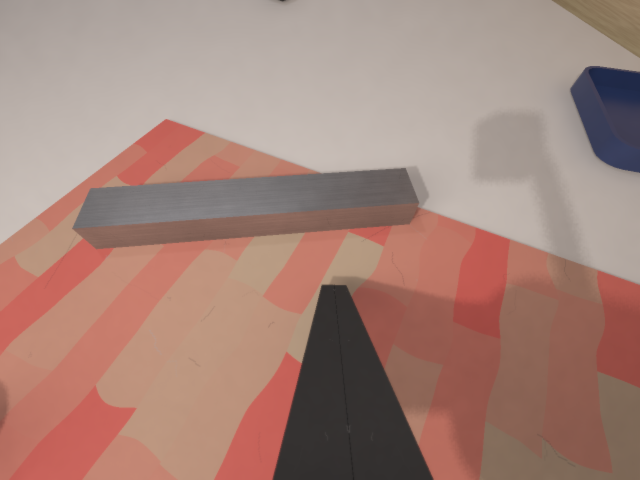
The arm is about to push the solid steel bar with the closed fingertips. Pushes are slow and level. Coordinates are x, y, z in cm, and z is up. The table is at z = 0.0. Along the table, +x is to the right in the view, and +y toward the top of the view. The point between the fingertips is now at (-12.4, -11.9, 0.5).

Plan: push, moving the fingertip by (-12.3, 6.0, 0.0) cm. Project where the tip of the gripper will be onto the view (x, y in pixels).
(157, 210)

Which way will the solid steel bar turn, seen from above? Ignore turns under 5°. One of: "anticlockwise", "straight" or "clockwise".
clockwise

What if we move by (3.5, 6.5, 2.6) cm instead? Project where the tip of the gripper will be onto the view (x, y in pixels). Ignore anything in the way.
(386, 180)

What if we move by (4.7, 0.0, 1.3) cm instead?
(418, 281)

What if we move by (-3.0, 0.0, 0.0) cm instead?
(283, 290)

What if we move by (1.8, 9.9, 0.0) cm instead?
(353, 173)

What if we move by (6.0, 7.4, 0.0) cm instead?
(412, 198)

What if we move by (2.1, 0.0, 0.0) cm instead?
(368, 290)
